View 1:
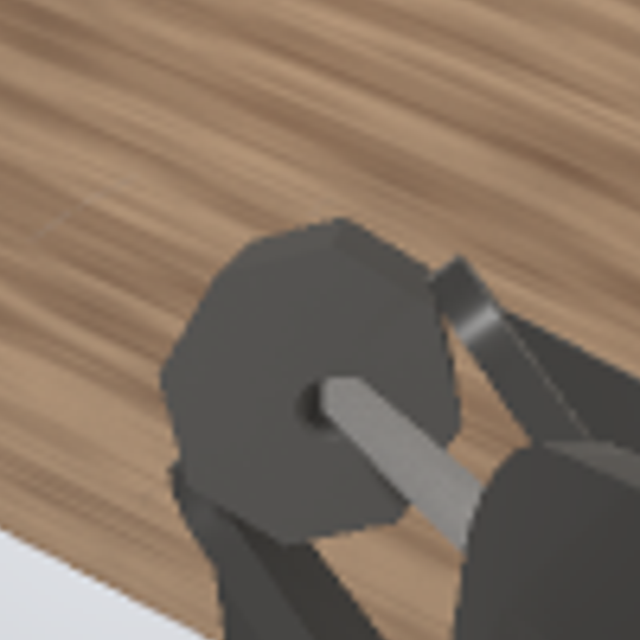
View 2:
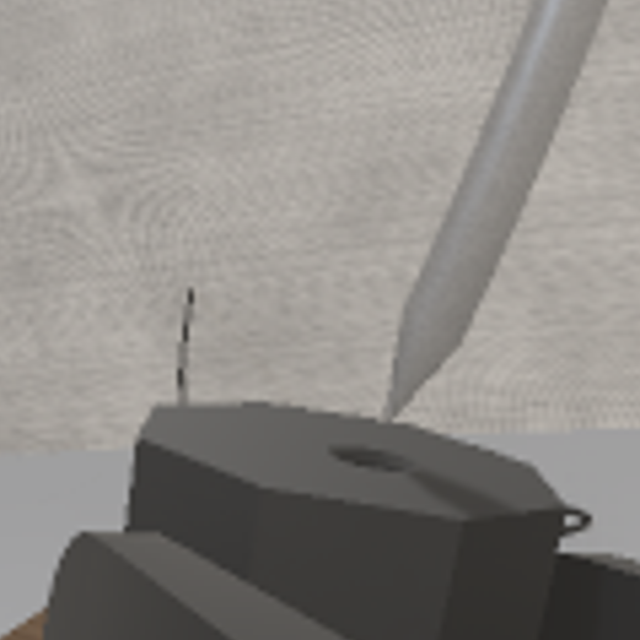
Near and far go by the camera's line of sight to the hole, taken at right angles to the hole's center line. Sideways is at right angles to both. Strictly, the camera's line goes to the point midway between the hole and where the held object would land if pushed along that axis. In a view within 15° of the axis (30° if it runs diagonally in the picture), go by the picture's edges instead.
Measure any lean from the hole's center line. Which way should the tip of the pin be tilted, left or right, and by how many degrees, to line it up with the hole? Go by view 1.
Right, 18 degrees
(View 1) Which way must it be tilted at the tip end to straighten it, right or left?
right
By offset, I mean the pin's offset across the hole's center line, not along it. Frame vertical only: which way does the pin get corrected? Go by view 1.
Toward the bottom
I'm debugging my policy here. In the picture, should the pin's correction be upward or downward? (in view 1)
Downward
